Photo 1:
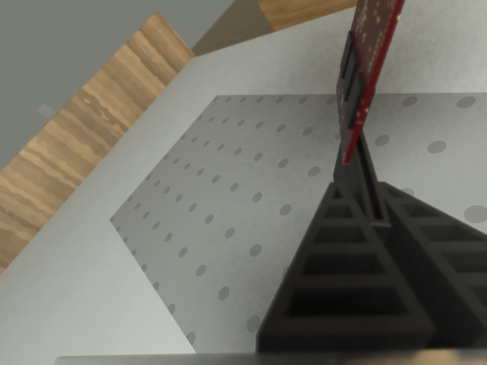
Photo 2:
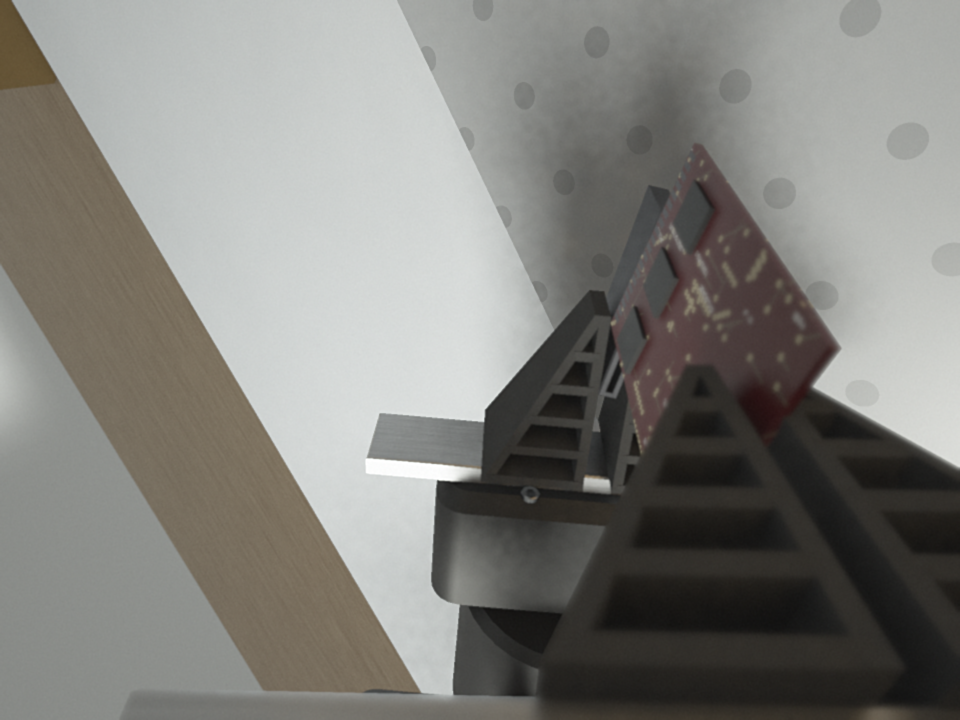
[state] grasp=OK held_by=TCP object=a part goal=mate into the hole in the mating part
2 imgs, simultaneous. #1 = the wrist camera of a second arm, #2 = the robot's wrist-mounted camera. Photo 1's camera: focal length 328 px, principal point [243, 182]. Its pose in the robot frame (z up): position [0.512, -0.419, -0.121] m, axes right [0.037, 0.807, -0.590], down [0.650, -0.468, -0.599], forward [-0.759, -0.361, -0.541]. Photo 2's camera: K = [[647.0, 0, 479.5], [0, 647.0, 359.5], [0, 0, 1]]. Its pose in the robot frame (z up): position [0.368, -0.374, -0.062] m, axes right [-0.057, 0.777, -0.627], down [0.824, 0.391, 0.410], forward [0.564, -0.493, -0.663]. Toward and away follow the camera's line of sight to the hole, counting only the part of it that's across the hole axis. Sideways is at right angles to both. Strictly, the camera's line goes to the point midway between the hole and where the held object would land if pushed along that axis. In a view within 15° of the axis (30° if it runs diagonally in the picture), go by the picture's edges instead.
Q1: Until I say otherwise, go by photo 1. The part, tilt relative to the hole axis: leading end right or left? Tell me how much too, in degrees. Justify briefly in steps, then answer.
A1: Leading end at [341, 121]
30 mm back along its center line: [369, 22]
If it were straight, that would be at [363, 19]
The difference has a component of 7.1 px right
At about 4.05 px/mm, that's 7.1 / 4.05 = 1.8 mm
Its tail end leans asin(1.8 / 30) = 3° that way, so its leading end points left
=> left, 3°
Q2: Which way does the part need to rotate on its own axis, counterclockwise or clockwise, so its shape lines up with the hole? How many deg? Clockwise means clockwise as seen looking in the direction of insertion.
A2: counterclockwise, 2°
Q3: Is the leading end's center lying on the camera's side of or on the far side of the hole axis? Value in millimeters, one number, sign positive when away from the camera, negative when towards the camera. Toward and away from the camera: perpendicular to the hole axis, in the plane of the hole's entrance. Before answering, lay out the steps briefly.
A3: Photo 1: leading end at [341, 121], hole at [364, 162]
Photo 2: leading end at [651, 241], hole at [639, 319]
Let g be the gap along the axis, d the offset away from photo 1's camera, and s the offset to the right in photo 1
s ≈ -9.2 mm
In photo 1 it looks 10.8 mm out along the axis: 0.82 g + 0.57 d + 0.03 s = 10.8
In photo 2 it looks -14.8 mm out along the axis: 0.53 g - 0.56 d + 0.63 s = -14.8
Solving: g = 1.4 mm, d = 17.4 mm
=> 17.4
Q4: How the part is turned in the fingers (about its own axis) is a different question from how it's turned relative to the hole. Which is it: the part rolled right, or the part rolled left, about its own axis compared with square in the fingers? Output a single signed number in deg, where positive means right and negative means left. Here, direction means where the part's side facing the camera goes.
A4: -14
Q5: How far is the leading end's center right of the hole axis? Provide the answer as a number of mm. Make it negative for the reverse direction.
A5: -9.2
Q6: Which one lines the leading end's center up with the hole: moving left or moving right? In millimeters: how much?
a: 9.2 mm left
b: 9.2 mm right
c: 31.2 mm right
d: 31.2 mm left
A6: b
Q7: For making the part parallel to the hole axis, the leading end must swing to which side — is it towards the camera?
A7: yes
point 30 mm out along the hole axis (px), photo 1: [396, 52]
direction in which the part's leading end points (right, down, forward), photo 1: [-0.03, 0.71, 0.70]
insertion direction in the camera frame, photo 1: [0.00, 0.76, 0.65]
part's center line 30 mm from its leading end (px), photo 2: [684, 325]
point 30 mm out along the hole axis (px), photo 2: [663, 400]
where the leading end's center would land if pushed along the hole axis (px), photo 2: [650, 238]
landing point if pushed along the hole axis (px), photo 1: [340, 125]
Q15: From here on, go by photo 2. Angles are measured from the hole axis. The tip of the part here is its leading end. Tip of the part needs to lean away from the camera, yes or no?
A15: Yes
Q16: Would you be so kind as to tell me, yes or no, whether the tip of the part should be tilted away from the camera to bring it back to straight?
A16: Yes
